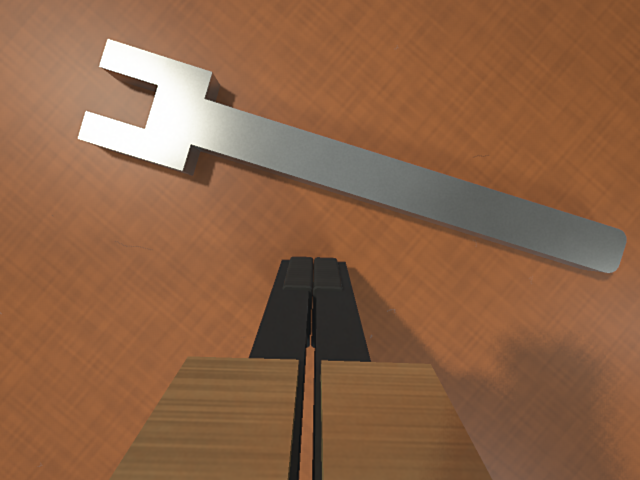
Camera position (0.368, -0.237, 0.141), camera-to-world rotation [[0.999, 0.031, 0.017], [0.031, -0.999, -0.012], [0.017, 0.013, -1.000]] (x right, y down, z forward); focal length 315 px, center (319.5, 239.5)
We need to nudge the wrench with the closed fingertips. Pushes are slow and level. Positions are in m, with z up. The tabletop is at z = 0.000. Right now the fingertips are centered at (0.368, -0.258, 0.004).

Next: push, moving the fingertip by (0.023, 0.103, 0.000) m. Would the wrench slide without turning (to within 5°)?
No.

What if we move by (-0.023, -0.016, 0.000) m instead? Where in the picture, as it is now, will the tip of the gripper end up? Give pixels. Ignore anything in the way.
(258, 316)
